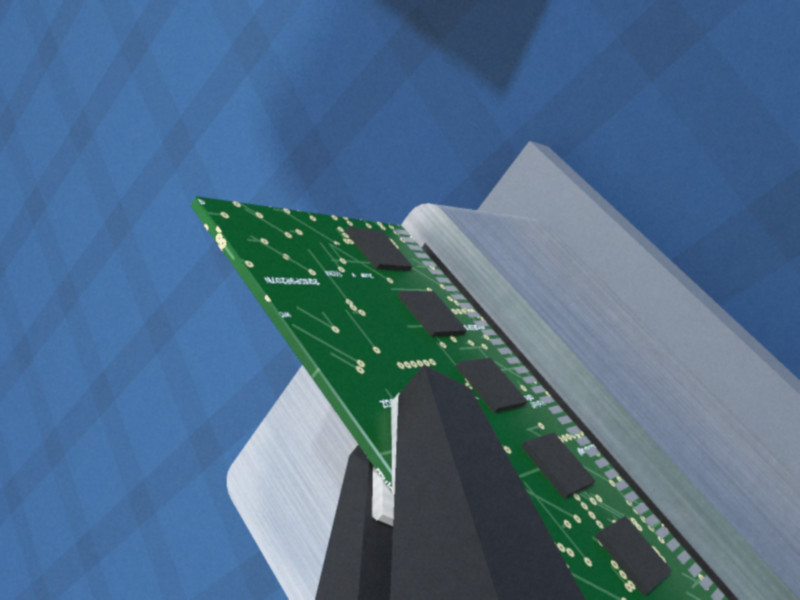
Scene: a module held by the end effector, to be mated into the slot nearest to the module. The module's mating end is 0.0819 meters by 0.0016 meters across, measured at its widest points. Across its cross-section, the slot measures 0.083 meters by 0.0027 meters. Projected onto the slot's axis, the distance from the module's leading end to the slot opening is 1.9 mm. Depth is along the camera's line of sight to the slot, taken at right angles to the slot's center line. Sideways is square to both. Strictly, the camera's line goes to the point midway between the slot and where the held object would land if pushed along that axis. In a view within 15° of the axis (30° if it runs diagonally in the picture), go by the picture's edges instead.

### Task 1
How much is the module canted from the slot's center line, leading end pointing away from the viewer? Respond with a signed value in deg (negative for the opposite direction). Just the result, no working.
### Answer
2
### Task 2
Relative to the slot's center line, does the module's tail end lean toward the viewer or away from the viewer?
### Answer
toward
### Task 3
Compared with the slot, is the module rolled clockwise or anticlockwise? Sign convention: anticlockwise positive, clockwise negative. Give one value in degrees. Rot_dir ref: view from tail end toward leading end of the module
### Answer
0
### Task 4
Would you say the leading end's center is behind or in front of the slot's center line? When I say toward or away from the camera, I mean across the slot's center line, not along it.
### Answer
behind
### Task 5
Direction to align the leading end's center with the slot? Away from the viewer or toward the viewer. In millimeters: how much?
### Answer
1.8 mm toward
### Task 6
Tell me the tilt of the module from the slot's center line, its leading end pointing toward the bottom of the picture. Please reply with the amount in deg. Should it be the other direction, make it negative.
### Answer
0
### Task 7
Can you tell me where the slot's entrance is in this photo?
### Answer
(579, 430)
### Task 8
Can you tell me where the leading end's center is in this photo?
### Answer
(554, 406)
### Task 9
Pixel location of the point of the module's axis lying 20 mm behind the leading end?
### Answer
(487, 422)
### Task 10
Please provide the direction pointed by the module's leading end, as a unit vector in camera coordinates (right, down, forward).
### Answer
[0.60, 0.01, 0.80]
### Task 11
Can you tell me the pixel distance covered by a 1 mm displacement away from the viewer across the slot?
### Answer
6.0
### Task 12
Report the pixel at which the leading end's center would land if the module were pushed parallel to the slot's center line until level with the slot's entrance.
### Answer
(559, 404)
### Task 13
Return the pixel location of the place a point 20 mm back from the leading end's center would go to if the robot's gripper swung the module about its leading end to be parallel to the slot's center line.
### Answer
(483, 424)
